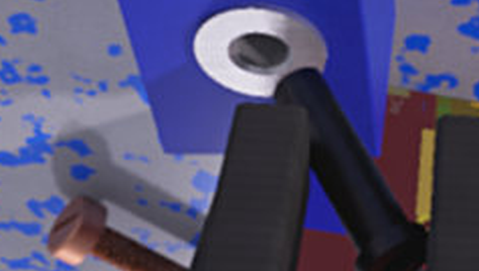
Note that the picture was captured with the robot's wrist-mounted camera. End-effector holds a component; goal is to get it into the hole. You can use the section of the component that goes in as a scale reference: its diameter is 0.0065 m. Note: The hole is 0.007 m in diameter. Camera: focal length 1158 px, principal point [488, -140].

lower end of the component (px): [297, 85]
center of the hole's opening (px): [260, 54]
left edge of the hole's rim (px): [232, 49]
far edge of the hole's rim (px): [257, 71]
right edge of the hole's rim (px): [288, 59]
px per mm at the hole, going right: 8.1
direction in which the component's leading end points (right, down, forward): [-0.51, -0.60, 0.61]
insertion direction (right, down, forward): [0.02, -0.64, 0.77]
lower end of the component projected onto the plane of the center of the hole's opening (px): [303, 52]
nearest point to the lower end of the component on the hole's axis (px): [252, 87]
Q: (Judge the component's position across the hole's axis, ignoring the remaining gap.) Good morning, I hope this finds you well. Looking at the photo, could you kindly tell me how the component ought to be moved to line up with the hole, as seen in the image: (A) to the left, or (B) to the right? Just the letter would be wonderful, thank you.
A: A
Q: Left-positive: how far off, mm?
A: -5 mm
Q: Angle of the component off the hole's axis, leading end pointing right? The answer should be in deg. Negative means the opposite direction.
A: -32
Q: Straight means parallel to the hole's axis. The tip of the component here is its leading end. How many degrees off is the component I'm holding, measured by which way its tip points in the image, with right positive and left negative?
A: -32°
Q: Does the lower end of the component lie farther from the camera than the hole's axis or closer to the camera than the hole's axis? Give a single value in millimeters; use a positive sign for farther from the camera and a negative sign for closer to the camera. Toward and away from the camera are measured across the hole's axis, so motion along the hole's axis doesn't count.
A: -2
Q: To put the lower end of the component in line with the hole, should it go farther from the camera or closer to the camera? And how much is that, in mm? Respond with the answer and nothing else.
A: farther, 2 mm
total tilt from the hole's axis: 33°
